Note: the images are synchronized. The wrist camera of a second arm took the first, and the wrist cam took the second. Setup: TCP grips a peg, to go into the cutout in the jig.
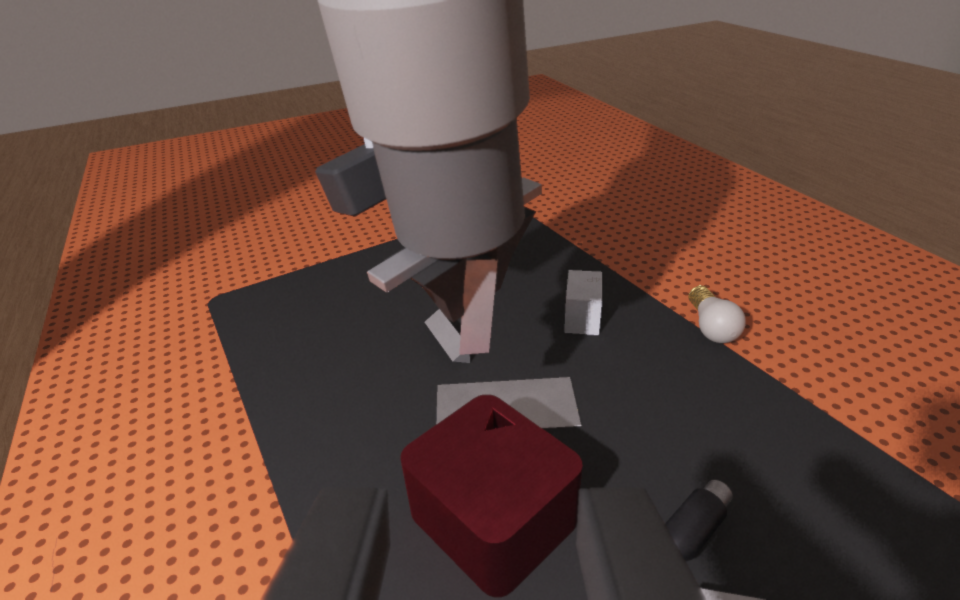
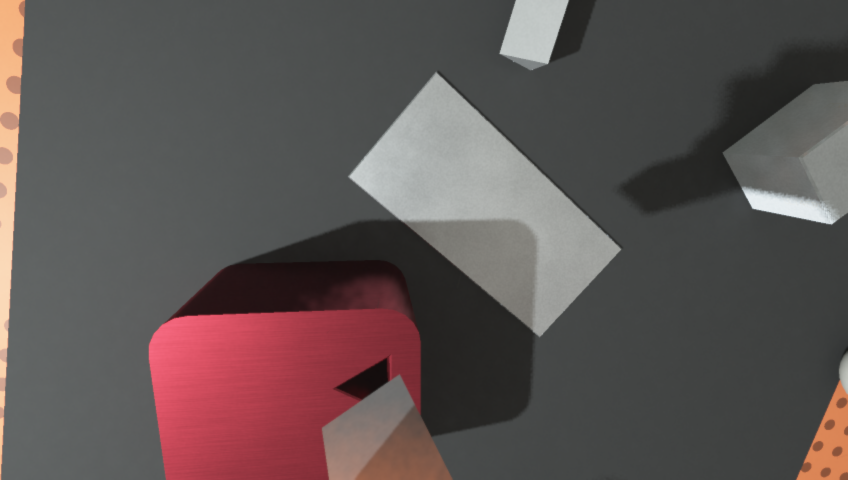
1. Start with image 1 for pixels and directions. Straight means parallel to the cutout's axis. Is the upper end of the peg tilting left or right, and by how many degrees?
Right, 7 degrees
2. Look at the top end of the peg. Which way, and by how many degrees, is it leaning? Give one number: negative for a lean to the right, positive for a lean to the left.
-7°
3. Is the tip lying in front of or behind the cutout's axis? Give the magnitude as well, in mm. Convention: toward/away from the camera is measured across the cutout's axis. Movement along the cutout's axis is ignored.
13.5 mm behind
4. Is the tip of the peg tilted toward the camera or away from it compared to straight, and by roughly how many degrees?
Toward the camera, 7°
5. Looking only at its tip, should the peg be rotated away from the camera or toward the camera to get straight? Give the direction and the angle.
Away from the camera, 7°
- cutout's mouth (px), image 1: [497, 420]
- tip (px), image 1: [472, 348]
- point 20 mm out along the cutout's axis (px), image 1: [496, 394]
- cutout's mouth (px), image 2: [372, 386]
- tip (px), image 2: [374, 419]
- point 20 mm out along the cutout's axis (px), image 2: [372, 432]
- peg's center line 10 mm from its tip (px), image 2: [386, 455]
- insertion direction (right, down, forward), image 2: [-0.12, -0.23, 0.97]
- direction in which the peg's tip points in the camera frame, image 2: [-0.29, -0.21, 0.94]
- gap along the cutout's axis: 41.3 mm
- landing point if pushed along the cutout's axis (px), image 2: [372, 325]
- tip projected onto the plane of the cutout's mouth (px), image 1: [476, 404]
